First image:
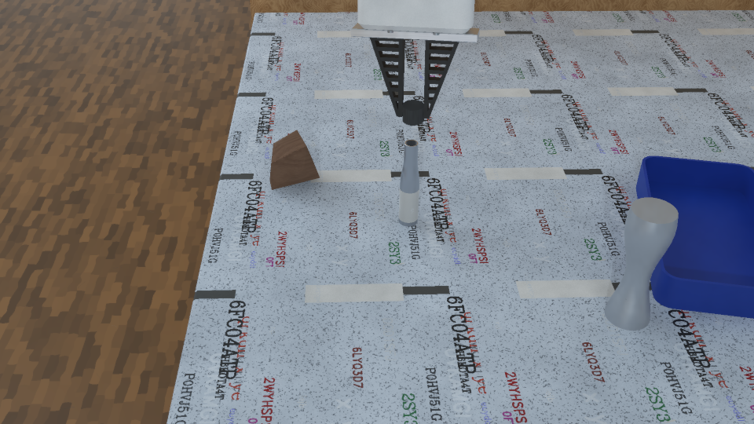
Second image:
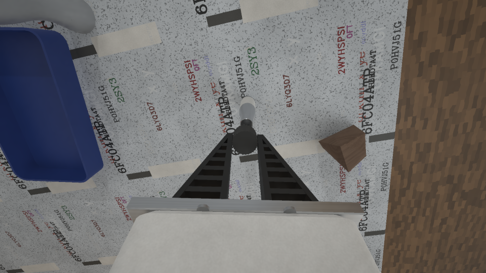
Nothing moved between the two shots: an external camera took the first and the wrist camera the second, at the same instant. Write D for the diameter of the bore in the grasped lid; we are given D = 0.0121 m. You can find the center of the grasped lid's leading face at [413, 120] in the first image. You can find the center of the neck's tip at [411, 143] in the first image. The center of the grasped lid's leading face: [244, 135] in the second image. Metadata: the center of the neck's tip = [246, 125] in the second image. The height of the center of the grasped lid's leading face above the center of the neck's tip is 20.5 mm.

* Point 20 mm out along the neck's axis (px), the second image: [245, 134]
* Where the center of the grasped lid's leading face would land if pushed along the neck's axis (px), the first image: [412, 142]
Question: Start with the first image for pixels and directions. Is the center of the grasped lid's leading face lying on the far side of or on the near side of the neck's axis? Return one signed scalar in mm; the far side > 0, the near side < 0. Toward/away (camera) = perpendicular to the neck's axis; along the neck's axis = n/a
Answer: +0.7
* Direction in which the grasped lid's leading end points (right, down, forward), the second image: [0.00, -0.36, 0.93]
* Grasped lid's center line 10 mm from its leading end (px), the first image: [413, 108]
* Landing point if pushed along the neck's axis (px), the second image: [245, 126]
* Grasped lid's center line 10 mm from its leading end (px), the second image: [244, 141]
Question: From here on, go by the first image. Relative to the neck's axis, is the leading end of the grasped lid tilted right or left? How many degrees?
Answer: Right, 3°
